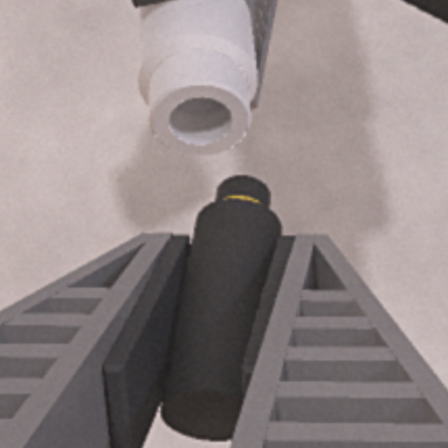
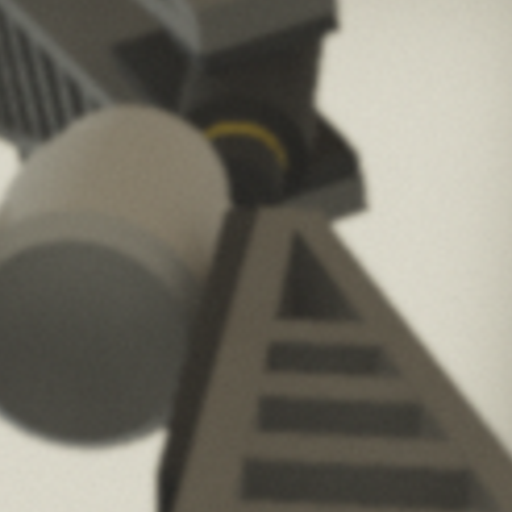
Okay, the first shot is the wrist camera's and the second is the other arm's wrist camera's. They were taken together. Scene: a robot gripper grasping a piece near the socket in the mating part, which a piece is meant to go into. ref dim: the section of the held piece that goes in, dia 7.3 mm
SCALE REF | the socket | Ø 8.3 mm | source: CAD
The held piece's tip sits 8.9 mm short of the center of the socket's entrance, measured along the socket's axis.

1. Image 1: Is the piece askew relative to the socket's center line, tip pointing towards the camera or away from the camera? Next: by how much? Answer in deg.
towards, 2 degrees

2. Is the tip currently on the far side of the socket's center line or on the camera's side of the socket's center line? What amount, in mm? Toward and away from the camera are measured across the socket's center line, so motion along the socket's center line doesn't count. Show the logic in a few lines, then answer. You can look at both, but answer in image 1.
Image 1: tip at (244, 192), socket at (200, 121)
Image 2: tip at (231, 196), socket at (135, 192)
Let g be the gap along the axis, d the offset away from image 1's camera, and s the offset to the right in image 1
s ≈ 5.0 mm
In image 1 it looks 9.7 mm out along the axis: 0.66 g + 0.75 d - 0.02 s = 9.7
In image 2 it looks 7.1 mm across the axis (right is positive): 0.85 d + 0.53 s = 7.1
Solving: g = 8.9 mm, d = 5.2 mm
So: far side, 5.2 mm

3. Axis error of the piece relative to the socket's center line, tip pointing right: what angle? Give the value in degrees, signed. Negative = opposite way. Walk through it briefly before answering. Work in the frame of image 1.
Tip at (244, 192)
30 mm back along its center line: (214, 390)
If it were straight, that would be at (262, 382)
The difference has a component of 47.9 px left
At about 9.0 px/mm, that's 47.9 / 9.0 = 5.3 mm
Its back end leans asin(5.3 / 30) = 10° that way, so its tip points right
So: 10
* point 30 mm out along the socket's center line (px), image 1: (210, 295)
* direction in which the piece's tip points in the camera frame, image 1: [0.01, -0.73, 0.68]
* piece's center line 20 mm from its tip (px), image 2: (256, 68)
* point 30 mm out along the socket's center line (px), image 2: (186, 58)
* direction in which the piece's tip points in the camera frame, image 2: [-0.06, 0.50, -0.86]
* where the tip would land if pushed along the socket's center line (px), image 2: (219, 243)
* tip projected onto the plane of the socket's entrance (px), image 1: (239, 146)

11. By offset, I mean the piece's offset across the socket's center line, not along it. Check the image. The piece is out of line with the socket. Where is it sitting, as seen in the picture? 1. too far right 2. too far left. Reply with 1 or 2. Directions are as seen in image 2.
1
